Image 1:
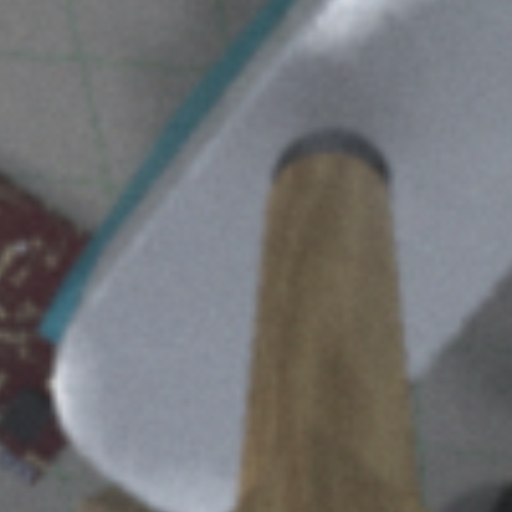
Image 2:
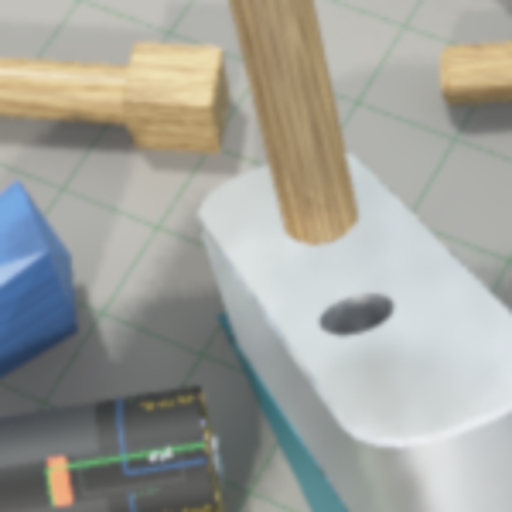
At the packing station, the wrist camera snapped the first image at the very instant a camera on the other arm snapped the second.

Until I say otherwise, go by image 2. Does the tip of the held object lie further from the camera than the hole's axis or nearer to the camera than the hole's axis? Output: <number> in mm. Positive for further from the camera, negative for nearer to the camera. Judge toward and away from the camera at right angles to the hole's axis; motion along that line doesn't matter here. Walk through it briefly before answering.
Image 2: leading end at x=323, y=230, hole at x=356, y=314
Image 1: leading end at x=328, y=208, hole at x=331, y=187
Let g be the gap along the axis, d the offset away from image 2's camera, and s the offset to the right in image 2
s ≈ -1.4 mm
In image 2 it looks 12.6 mm out along the axis: 0.87 g + 0.49 d = 12.6
In image 1 it looks 1.9 mm out along the axis: 0.25 g - 0.66 d + 0.71 s = 1.9
Solving: g = 14.0 mm, d = 0.9 mm
Answer: +0.9
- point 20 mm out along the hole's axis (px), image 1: x=328, y=248
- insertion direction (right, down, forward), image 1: [0.02, -0.51, 0.86]
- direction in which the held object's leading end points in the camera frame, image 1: [0.01, -0.55, 0.84]
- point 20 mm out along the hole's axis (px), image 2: x=322, y=191
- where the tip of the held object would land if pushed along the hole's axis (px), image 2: x=346, y=313
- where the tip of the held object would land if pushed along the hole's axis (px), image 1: x=330, y=169

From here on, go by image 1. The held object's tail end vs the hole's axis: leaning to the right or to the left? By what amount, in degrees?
right, 1°

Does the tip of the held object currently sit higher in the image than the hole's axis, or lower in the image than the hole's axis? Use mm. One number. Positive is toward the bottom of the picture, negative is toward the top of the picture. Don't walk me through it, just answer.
-1.7

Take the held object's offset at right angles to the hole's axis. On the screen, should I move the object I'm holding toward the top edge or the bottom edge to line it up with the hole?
bottom
